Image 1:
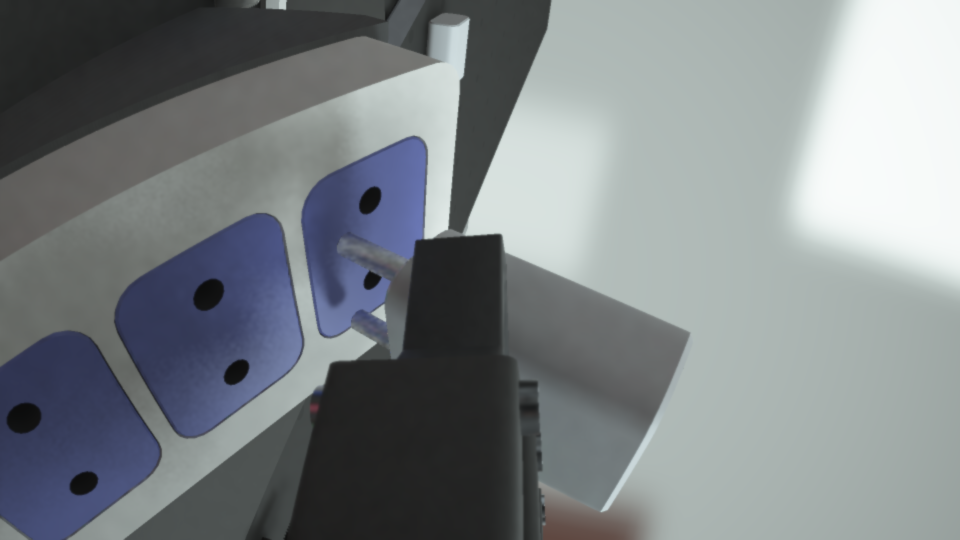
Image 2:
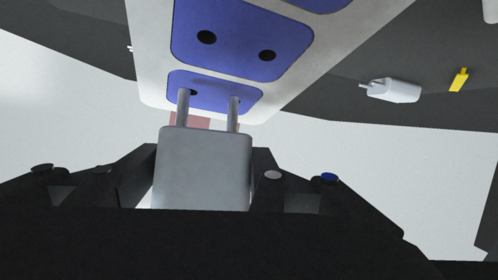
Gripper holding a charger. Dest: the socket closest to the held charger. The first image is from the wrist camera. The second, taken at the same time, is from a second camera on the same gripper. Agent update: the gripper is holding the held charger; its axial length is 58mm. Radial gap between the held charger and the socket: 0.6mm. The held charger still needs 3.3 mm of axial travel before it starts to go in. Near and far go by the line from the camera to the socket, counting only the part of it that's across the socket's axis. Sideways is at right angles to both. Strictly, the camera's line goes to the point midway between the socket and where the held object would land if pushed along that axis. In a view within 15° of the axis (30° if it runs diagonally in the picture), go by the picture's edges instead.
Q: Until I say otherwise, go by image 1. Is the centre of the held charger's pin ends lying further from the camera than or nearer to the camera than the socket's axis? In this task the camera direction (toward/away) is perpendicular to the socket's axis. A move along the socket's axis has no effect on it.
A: nearer

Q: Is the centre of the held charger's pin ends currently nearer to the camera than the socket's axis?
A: yes

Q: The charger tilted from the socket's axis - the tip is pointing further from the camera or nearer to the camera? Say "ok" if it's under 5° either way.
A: ok

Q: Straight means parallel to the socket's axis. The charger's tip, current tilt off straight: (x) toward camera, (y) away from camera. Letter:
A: x

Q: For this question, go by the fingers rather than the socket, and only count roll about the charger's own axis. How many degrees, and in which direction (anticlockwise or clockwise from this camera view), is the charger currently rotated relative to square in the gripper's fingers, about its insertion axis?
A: 17°, clockwise

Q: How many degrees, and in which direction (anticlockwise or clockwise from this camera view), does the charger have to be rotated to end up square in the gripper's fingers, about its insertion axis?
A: 17°, anticlockwise

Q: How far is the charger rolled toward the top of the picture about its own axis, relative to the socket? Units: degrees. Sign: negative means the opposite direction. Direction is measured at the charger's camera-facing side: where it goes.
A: -2

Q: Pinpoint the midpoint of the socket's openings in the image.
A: (371, 241)

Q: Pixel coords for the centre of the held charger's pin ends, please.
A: (350, 283)

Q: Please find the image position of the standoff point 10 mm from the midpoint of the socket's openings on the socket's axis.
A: (409, 265)

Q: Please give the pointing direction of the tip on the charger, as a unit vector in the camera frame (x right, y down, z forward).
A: [-0.85, -0.38, 0.37]

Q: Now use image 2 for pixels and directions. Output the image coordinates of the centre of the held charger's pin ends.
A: (210, 93)

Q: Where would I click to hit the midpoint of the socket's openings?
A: (213, 96)

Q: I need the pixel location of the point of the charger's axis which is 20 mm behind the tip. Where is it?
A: (206, 143)

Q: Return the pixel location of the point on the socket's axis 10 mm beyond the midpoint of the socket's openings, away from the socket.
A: (211, 118)

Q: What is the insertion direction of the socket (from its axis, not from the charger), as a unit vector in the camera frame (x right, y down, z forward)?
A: [0.04, -0.95, 0.30]

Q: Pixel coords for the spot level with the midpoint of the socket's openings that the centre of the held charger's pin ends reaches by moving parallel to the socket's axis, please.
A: (210, 85)

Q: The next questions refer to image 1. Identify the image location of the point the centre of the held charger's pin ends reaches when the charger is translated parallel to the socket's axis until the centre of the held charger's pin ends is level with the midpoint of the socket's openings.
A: (338, 274)

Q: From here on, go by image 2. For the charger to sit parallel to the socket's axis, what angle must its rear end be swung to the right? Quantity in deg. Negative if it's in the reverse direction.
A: -1

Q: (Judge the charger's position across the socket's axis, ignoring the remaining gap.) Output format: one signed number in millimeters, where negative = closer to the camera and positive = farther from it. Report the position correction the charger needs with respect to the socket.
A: 9.0

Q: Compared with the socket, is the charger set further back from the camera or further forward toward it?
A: Further forward
